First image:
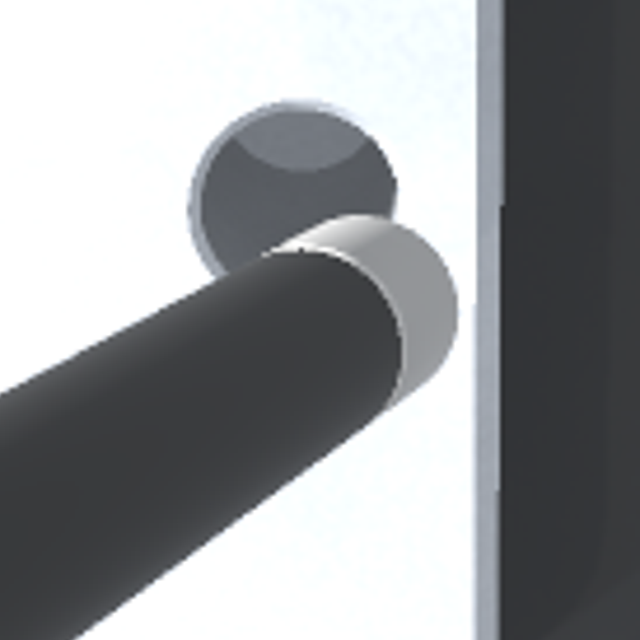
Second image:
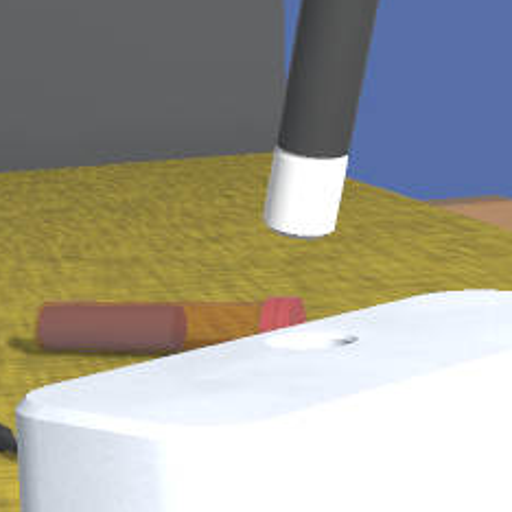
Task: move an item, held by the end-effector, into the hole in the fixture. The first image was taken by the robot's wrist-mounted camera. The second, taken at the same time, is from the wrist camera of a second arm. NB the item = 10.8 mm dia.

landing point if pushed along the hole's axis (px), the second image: (299, 335)
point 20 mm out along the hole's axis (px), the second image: (309, 208)
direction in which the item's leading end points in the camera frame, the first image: [0.45, -0.18, 0.87]
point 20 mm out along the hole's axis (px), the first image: (297, 284)
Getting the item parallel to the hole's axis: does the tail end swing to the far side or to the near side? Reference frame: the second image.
far side
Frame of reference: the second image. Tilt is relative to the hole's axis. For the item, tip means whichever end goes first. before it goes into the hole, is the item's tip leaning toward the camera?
no
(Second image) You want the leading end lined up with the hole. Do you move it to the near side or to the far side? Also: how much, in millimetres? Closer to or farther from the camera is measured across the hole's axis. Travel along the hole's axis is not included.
4 mm to the near side
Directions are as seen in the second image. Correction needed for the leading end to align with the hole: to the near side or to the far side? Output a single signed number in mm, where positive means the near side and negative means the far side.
4
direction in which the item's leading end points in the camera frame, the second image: [-0.05, 0.86, 0.50]
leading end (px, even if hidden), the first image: (369, 306)
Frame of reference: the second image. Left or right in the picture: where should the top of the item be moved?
Left
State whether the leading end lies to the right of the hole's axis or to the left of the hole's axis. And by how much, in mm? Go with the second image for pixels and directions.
2 mm left
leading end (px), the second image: (297, 228)
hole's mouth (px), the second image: (311, 340)
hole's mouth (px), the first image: (299, 209)
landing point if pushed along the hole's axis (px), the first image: (365, 241)
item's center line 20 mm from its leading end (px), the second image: (321, 100)
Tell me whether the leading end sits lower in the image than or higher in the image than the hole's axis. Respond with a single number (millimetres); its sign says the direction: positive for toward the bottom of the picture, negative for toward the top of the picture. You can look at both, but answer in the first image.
2
